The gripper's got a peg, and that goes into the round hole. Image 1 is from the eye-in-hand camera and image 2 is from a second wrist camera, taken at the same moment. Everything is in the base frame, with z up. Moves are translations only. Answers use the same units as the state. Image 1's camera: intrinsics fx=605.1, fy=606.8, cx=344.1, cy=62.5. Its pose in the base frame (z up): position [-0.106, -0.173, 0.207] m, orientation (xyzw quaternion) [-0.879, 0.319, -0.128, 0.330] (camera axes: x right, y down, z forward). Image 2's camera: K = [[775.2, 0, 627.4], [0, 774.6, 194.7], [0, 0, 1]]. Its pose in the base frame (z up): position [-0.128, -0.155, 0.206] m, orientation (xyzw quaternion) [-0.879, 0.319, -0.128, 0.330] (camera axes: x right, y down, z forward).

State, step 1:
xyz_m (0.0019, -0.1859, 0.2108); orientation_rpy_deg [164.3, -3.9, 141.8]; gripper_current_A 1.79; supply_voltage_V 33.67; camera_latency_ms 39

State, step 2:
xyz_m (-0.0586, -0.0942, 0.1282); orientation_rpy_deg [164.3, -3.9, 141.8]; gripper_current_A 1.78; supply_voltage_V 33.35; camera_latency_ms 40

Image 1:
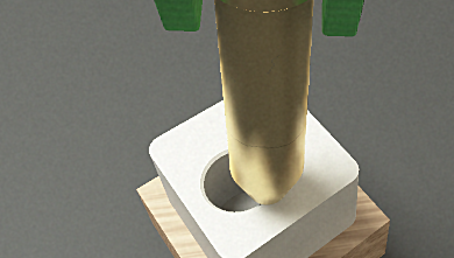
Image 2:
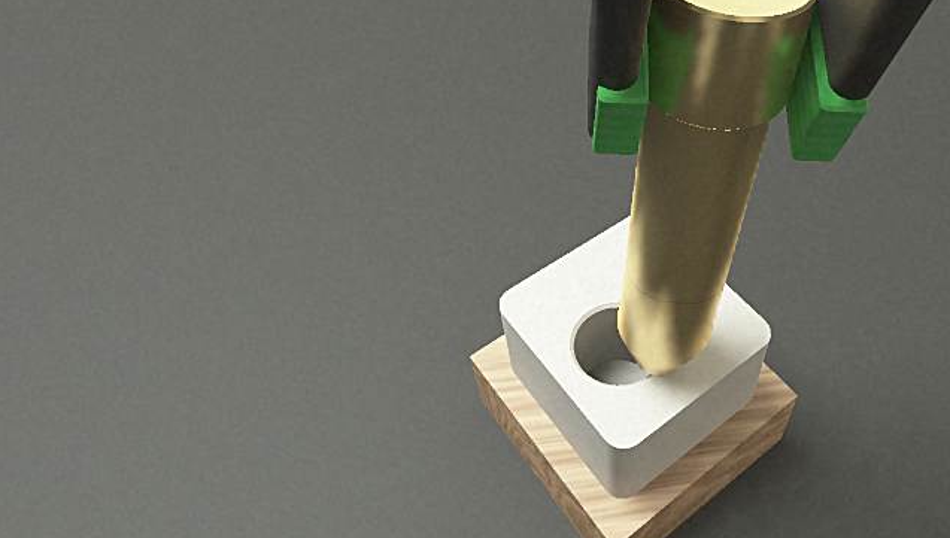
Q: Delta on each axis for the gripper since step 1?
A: (-0.0605, 0.0917, -0.0826)
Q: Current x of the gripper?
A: -0.0586
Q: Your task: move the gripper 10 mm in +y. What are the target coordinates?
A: (-0.0586, -0.0842, 0.1282)
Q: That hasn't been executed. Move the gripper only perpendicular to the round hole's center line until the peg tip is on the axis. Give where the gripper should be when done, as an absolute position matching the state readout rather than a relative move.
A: (-0.0629, -0.0856, 0.1282)
